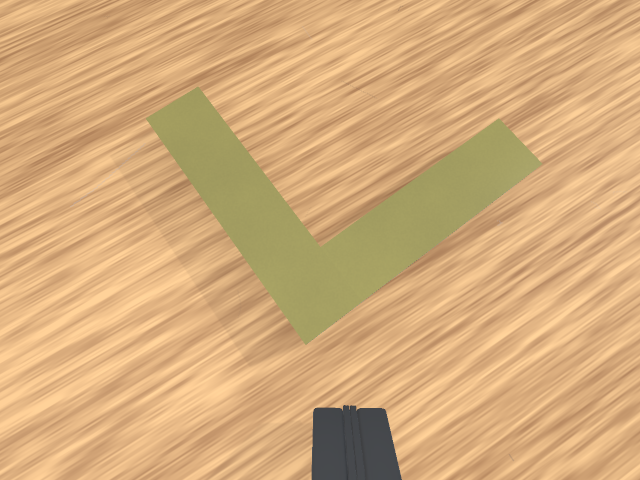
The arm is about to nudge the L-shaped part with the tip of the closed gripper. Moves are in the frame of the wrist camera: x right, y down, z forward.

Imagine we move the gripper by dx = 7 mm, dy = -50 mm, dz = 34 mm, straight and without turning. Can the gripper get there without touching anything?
No.
